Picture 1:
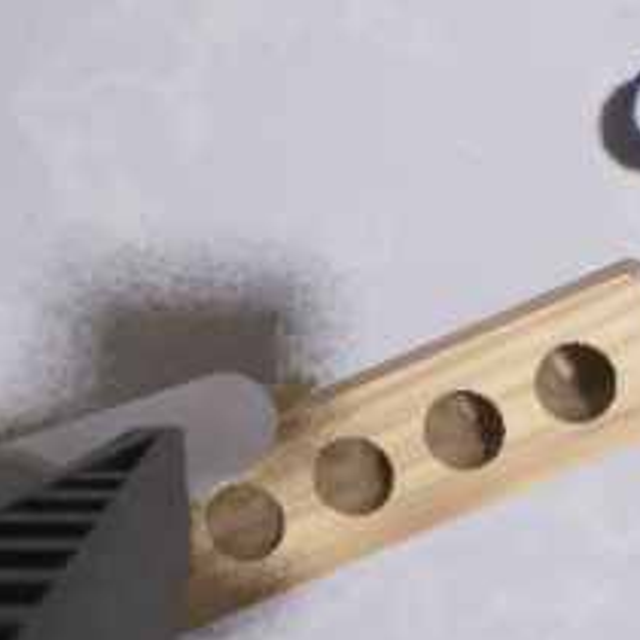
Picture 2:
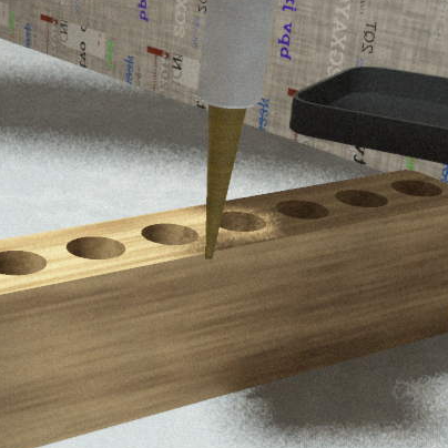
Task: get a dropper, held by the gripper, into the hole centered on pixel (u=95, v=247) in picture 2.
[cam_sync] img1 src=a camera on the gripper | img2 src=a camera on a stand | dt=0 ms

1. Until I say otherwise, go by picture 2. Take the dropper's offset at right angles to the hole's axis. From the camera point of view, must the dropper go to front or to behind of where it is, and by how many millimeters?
To behind, 4 mm
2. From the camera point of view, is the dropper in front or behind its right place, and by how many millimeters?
In front, 4 mm
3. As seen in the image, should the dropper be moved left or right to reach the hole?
Left
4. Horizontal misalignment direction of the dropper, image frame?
right
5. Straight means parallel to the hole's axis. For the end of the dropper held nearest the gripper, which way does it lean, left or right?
right
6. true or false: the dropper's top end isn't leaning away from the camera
true
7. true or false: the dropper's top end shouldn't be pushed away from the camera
false
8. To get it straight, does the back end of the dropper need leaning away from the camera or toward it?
Away from the camera
